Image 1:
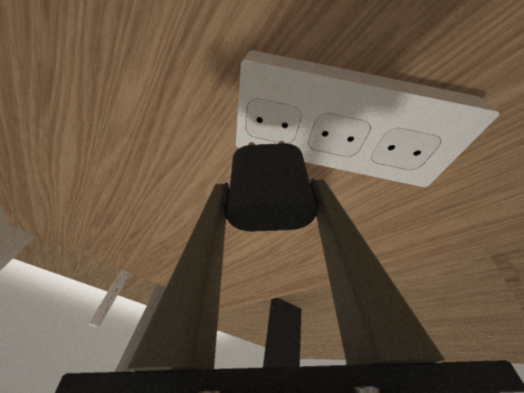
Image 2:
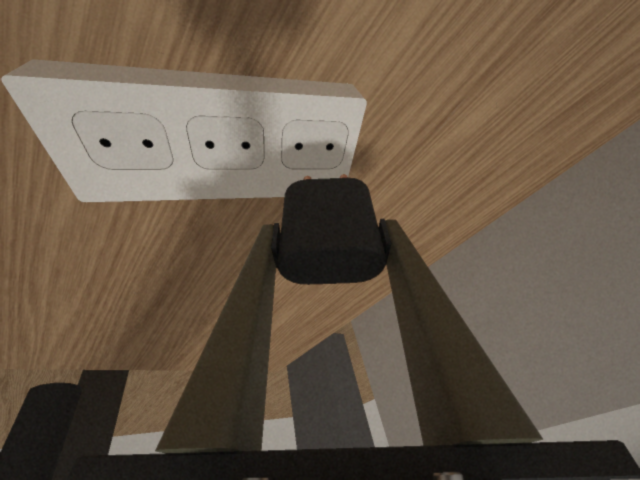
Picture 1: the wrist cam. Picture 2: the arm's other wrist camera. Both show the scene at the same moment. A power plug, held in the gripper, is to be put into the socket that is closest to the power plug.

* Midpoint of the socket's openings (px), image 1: [272, 122]
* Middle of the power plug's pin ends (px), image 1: [266, 143]
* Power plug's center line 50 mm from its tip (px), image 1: [270, 204]
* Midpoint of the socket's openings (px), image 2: [314, 146]
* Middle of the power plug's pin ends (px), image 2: [325, 177]
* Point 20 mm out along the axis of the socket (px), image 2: [321, 165]
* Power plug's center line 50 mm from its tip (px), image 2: [330, 251]
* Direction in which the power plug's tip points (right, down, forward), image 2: [-0.02, -0.73, 0.69]
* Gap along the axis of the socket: 29.8 mm
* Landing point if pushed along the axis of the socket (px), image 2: [314, 148]
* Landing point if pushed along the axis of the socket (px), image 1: [272, 120]
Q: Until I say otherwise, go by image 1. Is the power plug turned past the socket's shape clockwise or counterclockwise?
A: counterclockwise
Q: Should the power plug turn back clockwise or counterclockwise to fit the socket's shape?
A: clockwise
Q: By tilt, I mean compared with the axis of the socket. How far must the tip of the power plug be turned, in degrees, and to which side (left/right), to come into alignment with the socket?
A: 11 degrees, right
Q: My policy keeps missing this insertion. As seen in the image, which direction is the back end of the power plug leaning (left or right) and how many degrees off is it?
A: Right, 11 degrees
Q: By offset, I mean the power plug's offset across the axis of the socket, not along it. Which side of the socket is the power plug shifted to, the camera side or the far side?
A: The camera side, 1.4 mm.
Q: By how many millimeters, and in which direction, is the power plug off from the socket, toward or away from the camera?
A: 1.4 mm toward the camera
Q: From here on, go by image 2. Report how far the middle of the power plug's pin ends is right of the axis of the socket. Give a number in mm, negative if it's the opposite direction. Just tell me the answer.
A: -0.5
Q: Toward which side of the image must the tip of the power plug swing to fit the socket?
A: Left
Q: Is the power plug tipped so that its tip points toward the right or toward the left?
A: Its tip points toward the right.
